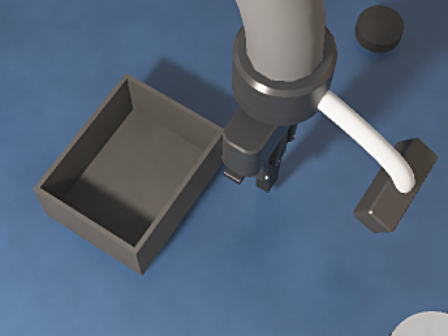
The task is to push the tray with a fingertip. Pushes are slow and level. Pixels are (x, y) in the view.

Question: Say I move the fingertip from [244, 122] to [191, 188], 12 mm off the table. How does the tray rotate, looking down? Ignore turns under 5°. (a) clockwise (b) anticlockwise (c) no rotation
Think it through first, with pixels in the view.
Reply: In the view, it goes mostly down.
The center of mass is at [134, 176]. Projected to the push's height, it's at [135, 181].
The push's line passes right of the center of mass.
Pushing down, right of the center of mass, turns it clockwise.
Answer: a
